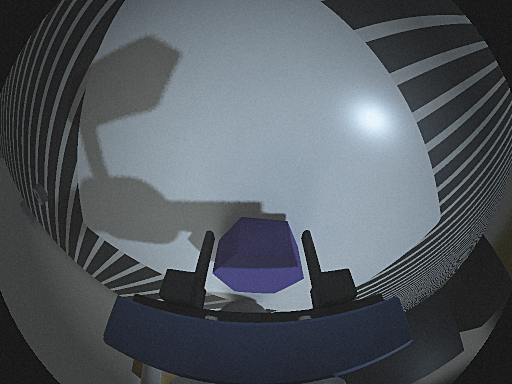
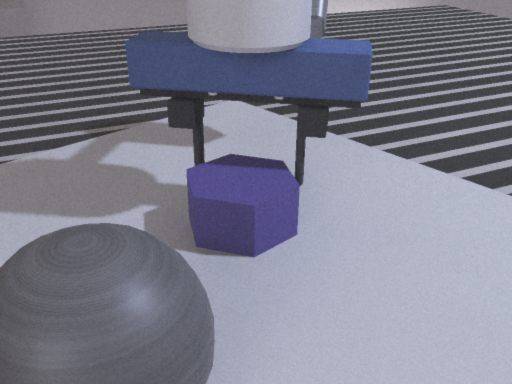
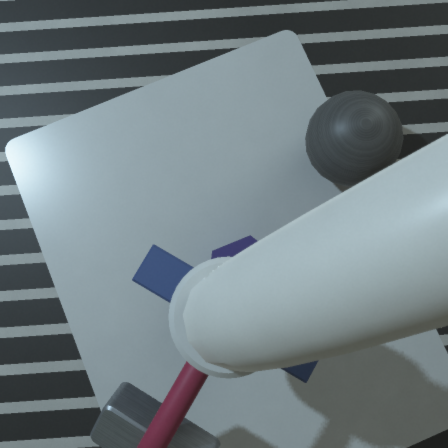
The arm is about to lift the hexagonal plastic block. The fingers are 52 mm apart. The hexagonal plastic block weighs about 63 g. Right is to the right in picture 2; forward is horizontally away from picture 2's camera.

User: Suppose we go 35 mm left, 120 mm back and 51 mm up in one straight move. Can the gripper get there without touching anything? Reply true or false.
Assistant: false
